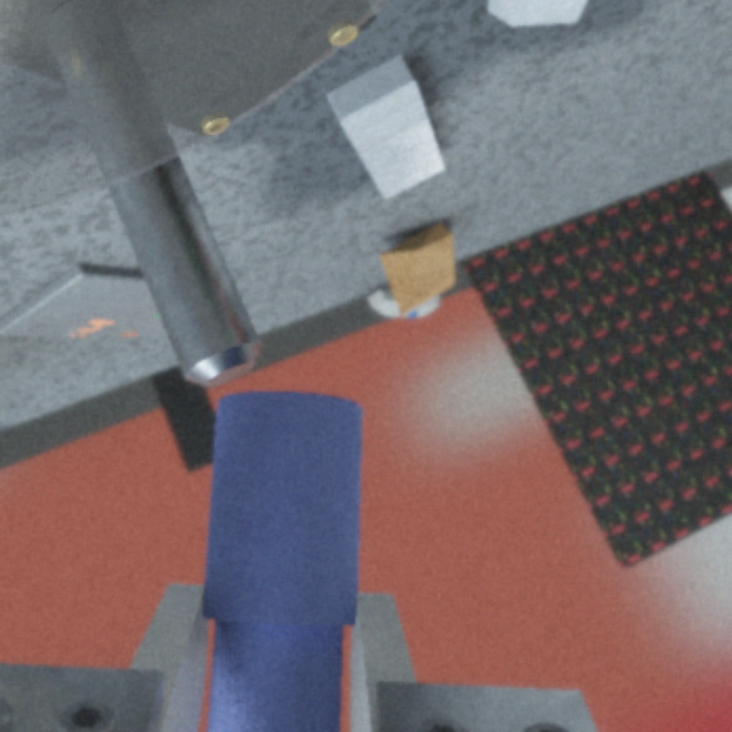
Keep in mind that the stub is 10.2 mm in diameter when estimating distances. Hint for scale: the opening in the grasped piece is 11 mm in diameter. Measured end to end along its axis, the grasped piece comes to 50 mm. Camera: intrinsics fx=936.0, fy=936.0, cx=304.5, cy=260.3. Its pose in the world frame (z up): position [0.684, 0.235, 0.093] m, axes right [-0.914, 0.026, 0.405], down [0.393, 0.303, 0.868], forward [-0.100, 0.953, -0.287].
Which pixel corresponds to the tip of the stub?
x=229, y=375
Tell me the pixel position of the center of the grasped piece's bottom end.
x=290, y=404
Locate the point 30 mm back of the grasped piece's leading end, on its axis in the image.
x=276, y=672
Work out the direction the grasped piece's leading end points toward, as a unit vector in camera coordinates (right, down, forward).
[0.04, -0.95, 0.32]
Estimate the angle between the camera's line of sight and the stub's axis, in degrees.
78 degrees
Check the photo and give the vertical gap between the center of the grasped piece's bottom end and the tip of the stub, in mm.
6.2 mm
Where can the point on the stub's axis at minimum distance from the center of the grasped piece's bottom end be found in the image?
x=249, y=421
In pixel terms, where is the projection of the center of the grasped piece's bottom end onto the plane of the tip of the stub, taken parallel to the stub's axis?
x=270, y=358
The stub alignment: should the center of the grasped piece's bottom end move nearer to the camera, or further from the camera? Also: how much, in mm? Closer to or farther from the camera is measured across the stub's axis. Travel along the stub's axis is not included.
Nearer, 0.7 mm
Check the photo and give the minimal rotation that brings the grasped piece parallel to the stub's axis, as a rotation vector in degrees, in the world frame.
[-1, -26, 0]
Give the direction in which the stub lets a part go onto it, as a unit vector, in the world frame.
[0.00, 0.00, -1.00]
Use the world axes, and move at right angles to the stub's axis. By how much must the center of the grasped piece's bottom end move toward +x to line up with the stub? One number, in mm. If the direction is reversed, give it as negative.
5.4
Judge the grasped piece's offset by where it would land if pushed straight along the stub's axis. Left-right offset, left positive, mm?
-5.4 mm
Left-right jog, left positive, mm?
5.4 mm
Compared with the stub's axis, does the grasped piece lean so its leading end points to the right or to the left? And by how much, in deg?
Right, 26 degrees
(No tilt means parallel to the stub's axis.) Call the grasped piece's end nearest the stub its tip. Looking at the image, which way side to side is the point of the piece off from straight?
Right
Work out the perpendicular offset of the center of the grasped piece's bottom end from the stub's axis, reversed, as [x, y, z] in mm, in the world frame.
[5.4, -0.7, 0.0]
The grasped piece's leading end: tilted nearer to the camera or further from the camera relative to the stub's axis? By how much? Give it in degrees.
Further, 1 degree
